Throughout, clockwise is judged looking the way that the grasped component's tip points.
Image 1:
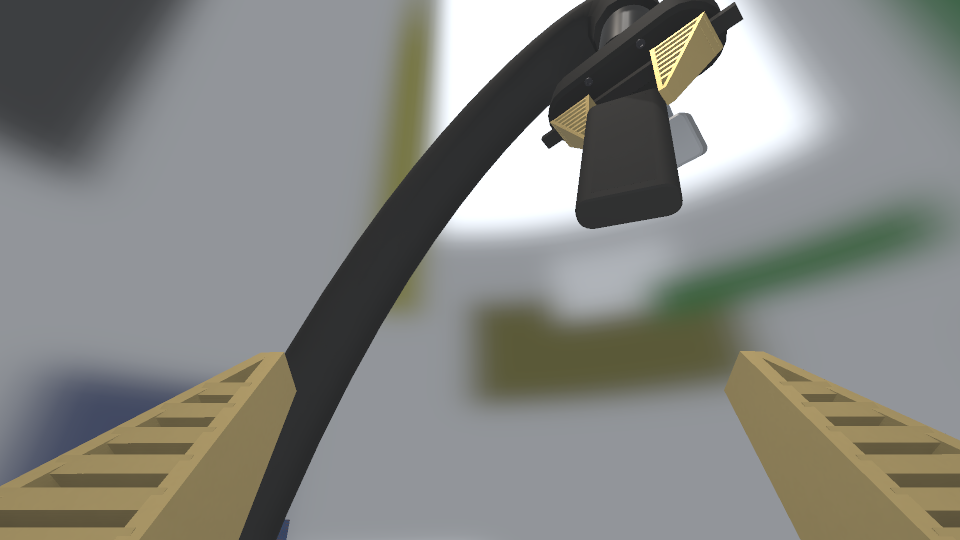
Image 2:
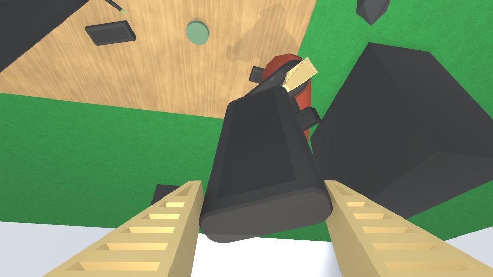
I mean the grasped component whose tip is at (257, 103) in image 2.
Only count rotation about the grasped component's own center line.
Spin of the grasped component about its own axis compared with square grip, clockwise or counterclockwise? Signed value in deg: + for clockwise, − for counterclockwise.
-20
